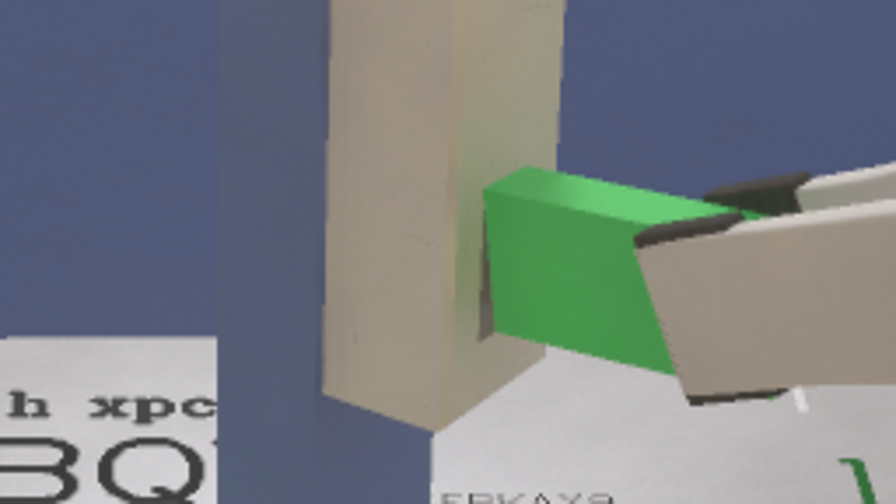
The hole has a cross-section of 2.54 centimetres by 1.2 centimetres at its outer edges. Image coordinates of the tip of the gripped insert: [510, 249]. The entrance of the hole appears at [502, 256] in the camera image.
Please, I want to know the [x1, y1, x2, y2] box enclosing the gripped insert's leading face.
[482, 165, 537, 332]
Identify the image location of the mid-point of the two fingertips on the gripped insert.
[704, 295]
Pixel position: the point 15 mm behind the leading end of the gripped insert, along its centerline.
[589, 267]
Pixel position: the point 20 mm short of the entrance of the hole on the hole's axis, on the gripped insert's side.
[616, 292]
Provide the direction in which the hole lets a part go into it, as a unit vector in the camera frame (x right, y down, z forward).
[-0.74, -0.30, 0.60]
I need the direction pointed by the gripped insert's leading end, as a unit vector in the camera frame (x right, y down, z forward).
[-0.65, -0.22, 0.73]
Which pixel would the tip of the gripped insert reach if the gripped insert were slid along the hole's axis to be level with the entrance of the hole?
[497, 245]
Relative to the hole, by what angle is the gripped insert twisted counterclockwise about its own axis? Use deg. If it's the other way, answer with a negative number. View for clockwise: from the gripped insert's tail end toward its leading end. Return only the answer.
1
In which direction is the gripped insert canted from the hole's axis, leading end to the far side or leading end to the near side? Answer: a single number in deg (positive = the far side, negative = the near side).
10
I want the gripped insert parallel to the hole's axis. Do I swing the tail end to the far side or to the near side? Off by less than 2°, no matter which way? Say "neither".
Far side
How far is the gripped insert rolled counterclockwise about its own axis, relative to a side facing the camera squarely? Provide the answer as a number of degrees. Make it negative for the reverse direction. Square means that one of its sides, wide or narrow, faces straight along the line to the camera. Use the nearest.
29
